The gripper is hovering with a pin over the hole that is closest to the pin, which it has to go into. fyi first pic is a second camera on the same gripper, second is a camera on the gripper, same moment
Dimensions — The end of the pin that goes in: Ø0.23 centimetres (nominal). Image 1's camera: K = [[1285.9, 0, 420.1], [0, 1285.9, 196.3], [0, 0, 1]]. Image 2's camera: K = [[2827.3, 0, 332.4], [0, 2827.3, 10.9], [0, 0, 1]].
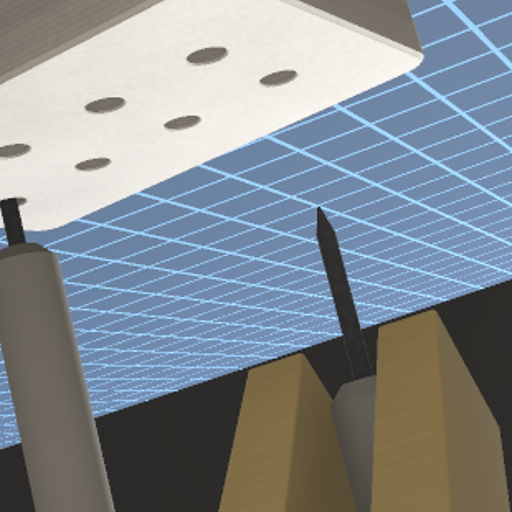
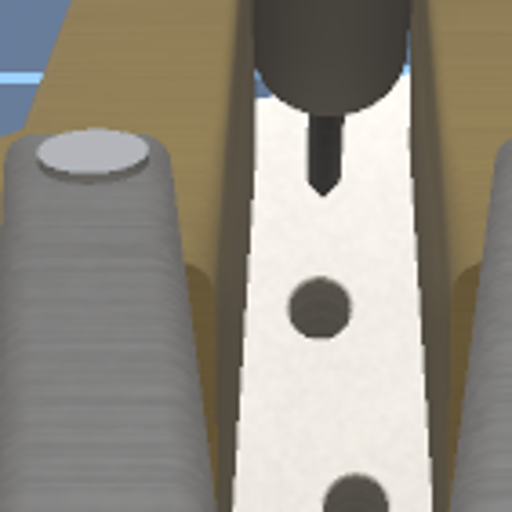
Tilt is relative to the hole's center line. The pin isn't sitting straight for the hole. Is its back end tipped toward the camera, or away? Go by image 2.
Away
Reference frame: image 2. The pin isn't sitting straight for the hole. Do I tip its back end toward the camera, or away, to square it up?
Toward
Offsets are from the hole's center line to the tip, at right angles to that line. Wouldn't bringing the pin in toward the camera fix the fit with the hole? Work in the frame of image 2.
Yes
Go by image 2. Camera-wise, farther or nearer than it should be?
Farther
